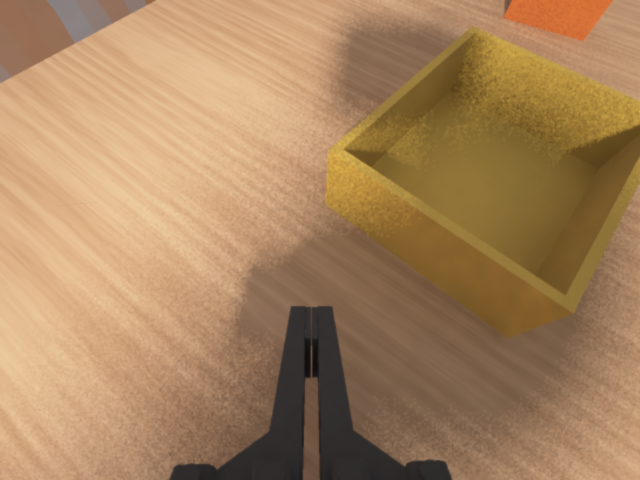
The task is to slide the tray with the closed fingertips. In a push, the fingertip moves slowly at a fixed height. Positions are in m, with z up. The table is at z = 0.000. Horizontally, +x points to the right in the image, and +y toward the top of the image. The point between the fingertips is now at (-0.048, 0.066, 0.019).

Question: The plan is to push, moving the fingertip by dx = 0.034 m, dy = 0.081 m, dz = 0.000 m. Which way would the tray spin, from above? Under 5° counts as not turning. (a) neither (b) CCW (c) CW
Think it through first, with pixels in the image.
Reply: The push goes from (311, 325) to (385, 149).
In the image, it goes mostly up.
The center of mass is at (482, 170). Projected to the push's height, it's at (488, 162).
The push's line passes left of the center of mass.
Pushing up, left of the center of mass, turns it clockwise.
Answer: c

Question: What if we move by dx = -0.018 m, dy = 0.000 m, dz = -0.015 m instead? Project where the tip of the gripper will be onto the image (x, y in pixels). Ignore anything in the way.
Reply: (265, 334)

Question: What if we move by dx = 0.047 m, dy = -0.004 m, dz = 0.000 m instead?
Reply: (448, 339)
